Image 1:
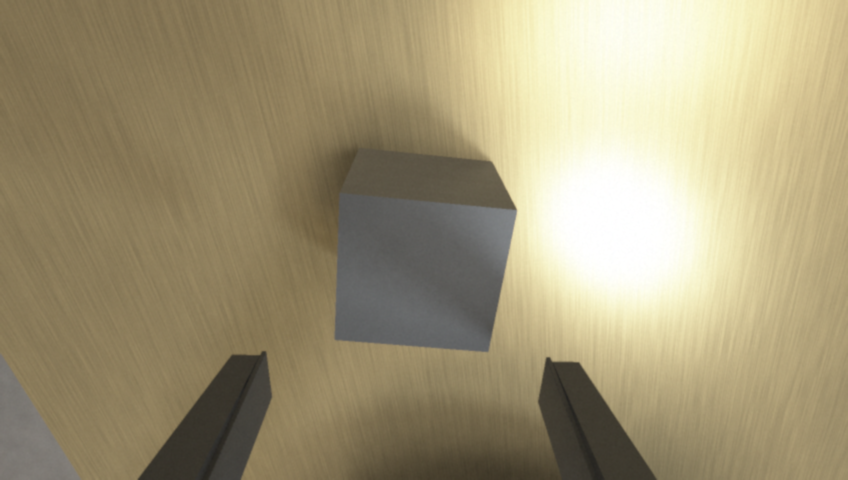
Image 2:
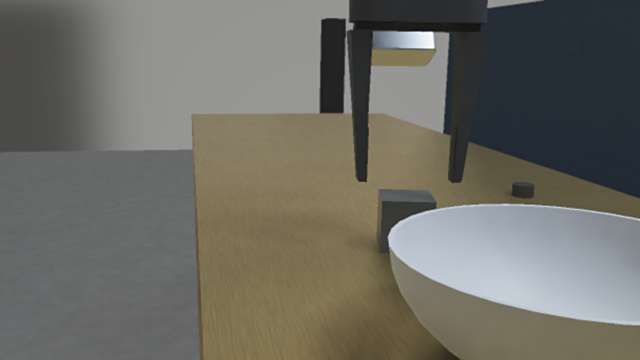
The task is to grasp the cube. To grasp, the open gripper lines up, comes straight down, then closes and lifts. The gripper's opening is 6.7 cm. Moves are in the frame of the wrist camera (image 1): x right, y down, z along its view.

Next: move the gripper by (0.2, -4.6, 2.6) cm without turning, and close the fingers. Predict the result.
It's held firmly, and lifts cleanly.

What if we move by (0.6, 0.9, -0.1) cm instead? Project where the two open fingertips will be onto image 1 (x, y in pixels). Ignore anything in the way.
(293, 411) and (567, 416)

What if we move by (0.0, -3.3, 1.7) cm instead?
(289, 238) and (526, 245)

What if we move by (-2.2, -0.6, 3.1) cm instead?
(232, 325) and (448, 330)

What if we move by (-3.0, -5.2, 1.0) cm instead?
(167, 166) and (420, 174)

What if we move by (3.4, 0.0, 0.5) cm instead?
(407, 368) and (665, 373)

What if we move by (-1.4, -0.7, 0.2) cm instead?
(215, 342) and (482, 348)

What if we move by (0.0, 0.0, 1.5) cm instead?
(287, 359) and (528, 364)
